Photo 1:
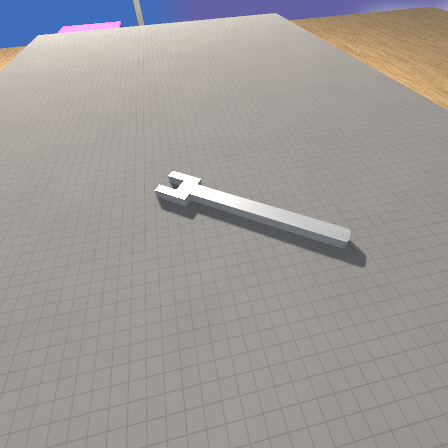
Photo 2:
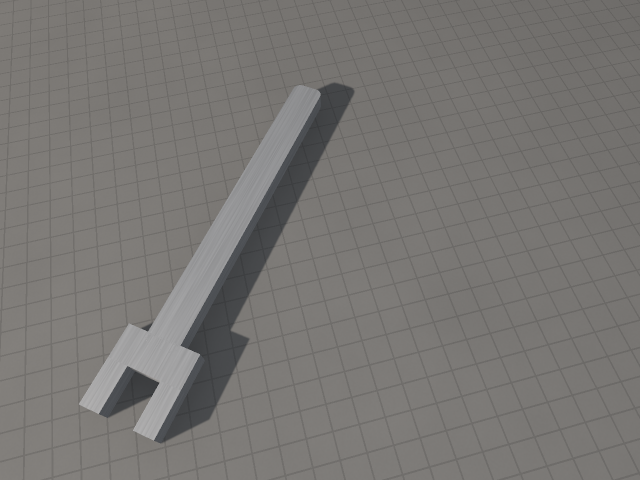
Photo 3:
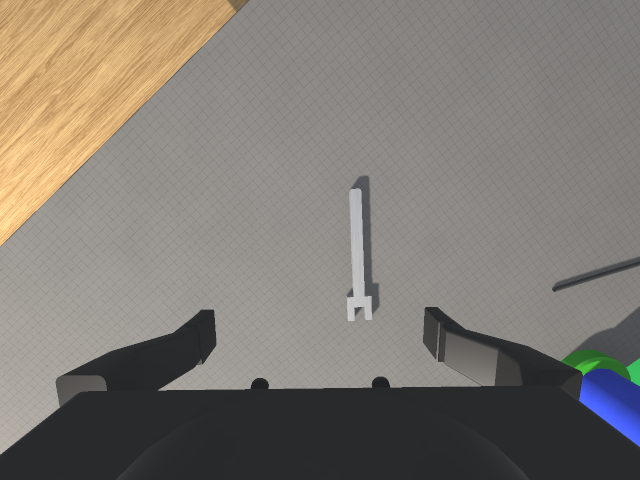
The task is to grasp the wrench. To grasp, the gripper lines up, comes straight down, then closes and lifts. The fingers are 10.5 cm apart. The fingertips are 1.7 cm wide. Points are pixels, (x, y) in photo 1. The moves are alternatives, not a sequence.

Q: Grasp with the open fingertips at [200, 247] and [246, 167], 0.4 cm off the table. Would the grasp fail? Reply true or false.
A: false

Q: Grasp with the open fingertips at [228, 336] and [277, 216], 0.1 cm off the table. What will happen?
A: A finger hits the wrench on the way in.

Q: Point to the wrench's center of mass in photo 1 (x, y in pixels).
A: [237, 205]

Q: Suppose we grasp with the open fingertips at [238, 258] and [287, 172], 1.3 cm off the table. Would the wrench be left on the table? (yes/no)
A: yes

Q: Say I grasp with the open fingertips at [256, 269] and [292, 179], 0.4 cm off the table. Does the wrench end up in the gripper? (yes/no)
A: yes

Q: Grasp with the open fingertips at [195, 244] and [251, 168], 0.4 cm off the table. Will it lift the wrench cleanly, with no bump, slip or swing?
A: Yes.

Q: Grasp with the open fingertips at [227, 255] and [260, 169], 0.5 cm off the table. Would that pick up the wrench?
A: Yes.

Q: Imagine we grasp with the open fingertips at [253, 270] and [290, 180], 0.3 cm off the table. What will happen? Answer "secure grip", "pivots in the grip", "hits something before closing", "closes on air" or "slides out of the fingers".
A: secure grip

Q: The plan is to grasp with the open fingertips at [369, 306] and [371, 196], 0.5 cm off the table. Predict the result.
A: The fingers miss it, and close on air.

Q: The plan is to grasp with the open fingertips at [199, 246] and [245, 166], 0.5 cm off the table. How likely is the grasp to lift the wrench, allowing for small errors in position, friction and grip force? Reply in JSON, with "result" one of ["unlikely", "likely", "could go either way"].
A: {"result": "likely"}
